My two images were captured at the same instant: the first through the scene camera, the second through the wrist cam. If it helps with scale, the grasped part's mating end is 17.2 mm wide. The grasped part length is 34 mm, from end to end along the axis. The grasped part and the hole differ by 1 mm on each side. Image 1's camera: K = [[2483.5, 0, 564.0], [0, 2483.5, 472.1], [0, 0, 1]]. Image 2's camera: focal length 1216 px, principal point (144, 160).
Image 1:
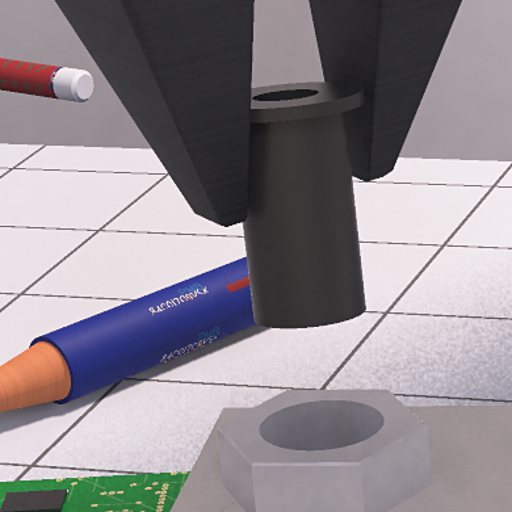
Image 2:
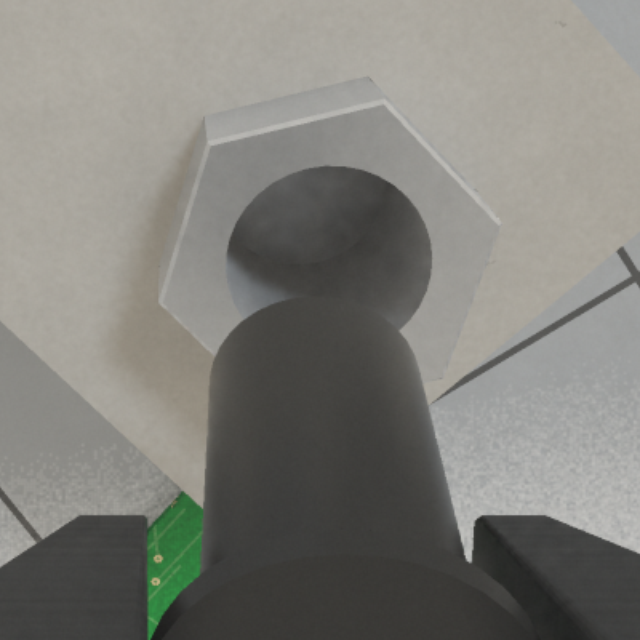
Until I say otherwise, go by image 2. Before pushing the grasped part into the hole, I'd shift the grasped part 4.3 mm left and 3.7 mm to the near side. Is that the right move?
Not yet. That move goes the wrong way. Swing the grasped part's tail end 5.0° right and 5.4° to the near side, pivoting on its leading end. Move the grasped part 4.3 mm right and 3.7 mm to the near side. Then slide it straight in.
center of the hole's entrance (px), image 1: (321, 424)
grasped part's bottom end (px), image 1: (310, 314)
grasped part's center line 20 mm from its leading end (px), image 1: (295, 185)
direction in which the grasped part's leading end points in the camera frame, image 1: [0.08, 0.95, 0.30]
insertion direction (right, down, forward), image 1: [0.04, 0.91, 0.42]
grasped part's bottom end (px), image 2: (314, 388)
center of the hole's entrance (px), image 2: (328, 264)
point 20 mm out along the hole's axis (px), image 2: (361, 355)
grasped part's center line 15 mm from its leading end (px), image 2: (325, 506)
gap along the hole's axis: 16.1 mm
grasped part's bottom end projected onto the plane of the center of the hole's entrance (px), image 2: (294, 312)
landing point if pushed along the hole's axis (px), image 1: (319, 410)
